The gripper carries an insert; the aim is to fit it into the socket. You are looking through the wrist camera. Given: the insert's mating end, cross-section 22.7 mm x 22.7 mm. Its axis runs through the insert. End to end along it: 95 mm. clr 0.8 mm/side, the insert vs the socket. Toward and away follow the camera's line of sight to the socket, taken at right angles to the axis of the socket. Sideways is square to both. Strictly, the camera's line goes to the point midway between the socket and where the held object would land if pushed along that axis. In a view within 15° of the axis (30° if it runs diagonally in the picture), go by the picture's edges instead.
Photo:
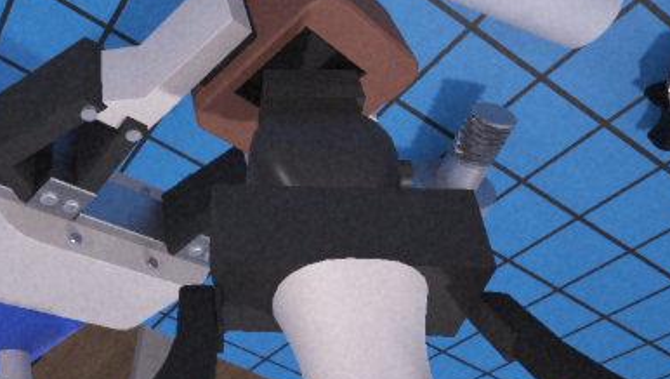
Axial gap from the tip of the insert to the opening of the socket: 6 mm
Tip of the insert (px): (302, 105)
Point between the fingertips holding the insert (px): (339, 296)
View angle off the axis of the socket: 45°
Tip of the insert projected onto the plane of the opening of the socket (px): (297, 90)
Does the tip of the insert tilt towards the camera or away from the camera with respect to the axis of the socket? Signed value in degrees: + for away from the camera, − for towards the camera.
11
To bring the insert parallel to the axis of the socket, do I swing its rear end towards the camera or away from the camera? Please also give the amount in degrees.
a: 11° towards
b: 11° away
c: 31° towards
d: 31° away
b
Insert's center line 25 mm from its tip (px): (317, 167)
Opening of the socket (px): (300, 82)
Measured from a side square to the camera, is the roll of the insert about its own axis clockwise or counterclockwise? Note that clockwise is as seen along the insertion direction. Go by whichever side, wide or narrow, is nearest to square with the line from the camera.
Clockwise
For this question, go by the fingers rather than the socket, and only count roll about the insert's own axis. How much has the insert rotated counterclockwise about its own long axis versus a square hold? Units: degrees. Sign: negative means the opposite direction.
0
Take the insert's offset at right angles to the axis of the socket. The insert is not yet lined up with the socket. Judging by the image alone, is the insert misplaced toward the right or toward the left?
Toward the left
